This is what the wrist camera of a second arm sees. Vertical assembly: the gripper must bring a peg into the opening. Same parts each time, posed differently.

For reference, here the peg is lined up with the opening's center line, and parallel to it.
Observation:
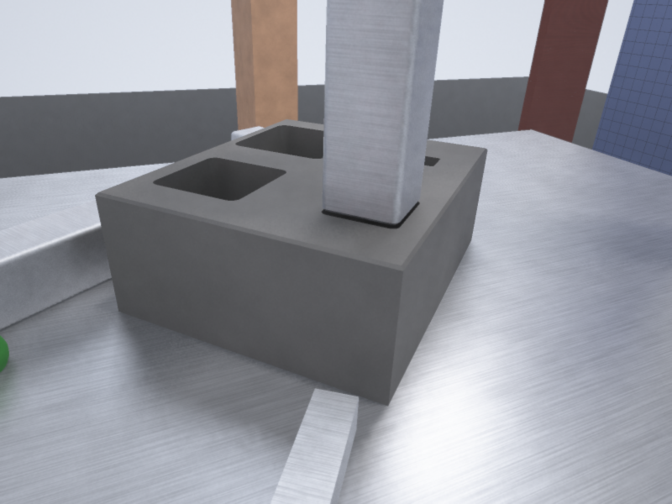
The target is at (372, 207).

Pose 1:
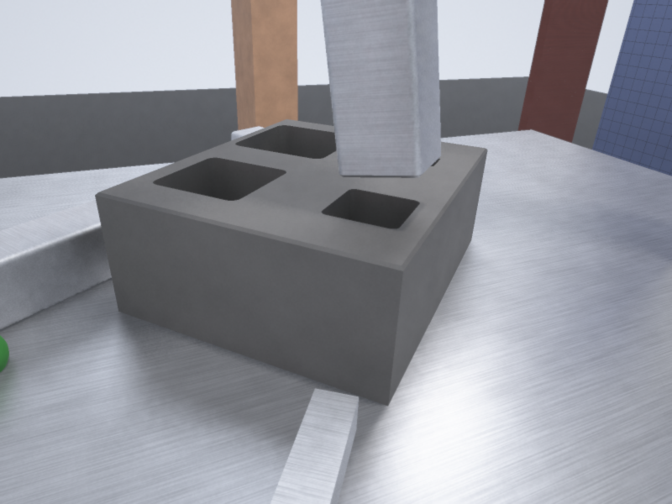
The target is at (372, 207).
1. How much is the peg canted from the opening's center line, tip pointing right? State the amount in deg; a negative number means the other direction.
9
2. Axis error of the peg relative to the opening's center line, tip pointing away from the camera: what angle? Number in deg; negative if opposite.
-4
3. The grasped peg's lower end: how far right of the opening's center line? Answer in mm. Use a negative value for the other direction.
6.7
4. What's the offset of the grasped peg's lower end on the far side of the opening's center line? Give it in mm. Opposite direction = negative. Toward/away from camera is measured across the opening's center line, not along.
-2.3
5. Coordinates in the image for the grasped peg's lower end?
(391, 167)

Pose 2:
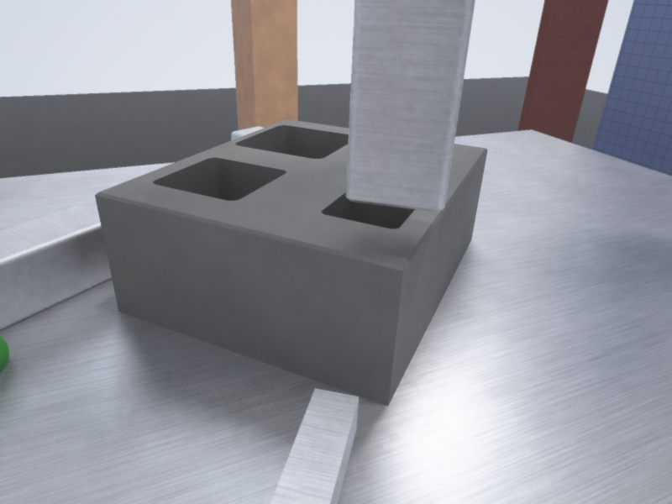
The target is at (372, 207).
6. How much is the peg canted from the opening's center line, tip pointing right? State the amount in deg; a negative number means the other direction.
0
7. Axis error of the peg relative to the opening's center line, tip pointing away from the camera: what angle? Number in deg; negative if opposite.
0
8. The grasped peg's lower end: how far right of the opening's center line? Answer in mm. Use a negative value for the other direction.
10.1
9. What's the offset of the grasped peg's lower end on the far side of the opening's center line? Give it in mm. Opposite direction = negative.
-25.9
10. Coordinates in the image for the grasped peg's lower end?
(399, 190)

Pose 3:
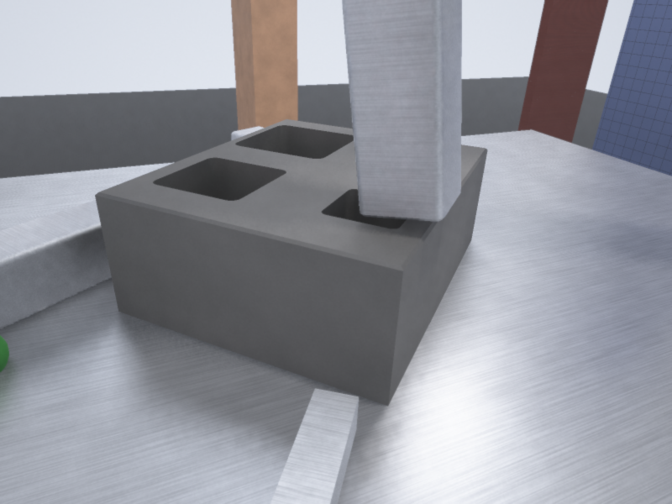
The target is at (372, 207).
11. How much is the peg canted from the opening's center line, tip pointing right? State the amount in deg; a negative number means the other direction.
8
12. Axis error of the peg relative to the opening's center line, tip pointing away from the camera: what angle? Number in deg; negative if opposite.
-2
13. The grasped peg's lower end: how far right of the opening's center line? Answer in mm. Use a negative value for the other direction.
16.2
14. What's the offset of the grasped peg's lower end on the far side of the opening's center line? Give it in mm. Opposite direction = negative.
-7.4
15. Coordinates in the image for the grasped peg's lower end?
(411, 204)

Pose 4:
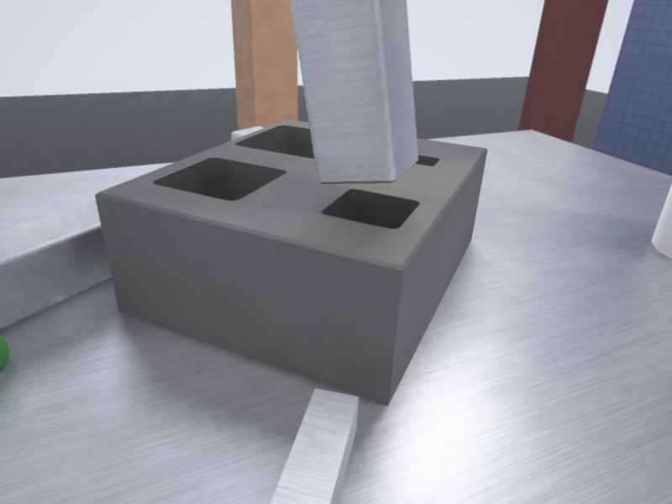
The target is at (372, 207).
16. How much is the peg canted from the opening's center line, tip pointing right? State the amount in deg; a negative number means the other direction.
10
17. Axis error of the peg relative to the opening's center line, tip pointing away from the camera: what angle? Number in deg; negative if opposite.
-4
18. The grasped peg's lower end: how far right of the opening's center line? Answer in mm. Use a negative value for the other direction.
-2.1
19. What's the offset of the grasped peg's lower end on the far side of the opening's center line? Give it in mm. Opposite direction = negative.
0.8
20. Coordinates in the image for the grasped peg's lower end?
(369, 172)

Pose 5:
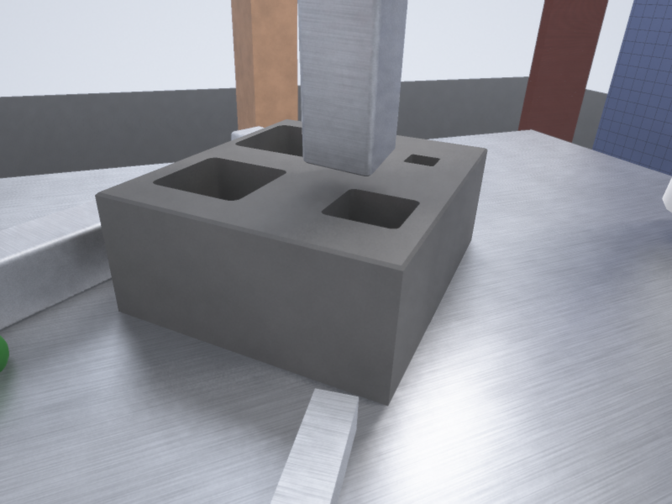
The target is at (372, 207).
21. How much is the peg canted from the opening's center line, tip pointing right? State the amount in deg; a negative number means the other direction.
1
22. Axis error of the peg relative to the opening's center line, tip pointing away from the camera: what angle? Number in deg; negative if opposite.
9
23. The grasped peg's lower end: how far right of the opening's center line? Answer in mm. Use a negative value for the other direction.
-11.0
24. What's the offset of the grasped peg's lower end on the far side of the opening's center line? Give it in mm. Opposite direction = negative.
26.3
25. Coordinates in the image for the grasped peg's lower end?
(350, 155)

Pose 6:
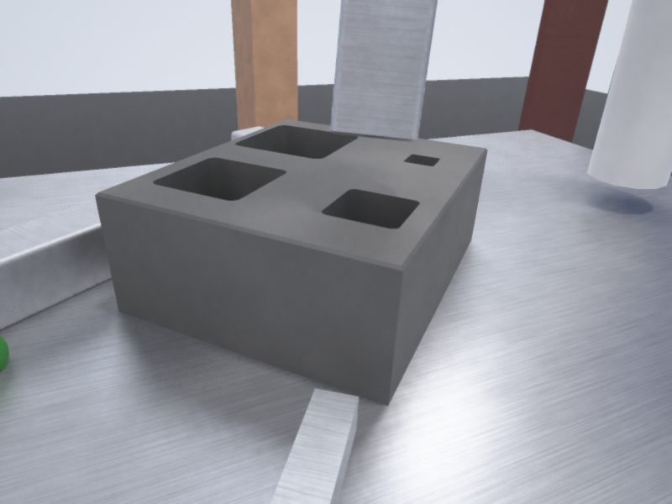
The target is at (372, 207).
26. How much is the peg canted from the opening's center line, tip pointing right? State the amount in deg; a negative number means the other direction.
-3
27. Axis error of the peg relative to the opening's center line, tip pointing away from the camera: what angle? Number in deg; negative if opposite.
-8
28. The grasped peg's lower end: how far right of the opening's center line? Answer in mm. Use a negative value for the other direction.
-1.3
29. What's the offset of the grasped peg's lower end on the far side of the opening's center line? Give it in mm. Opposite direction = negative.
5.5
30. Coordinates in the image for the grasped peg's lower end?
(374, 133)

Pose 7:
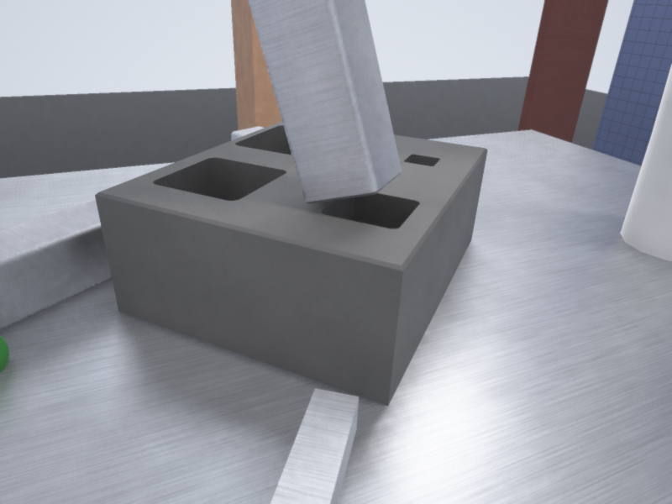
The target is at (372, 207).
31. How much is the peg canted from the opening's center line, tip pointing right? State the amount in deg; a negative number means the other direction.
17
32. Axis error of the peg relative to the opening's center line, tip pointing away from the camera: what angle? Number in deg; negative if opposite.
-8
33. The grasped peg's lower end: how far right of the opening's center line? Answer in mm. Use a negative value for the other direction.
-7.8
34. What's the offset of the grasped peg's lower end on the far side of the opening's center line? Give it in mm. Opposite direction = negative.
2.6
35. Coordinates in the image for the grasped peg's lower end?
(354, 188)
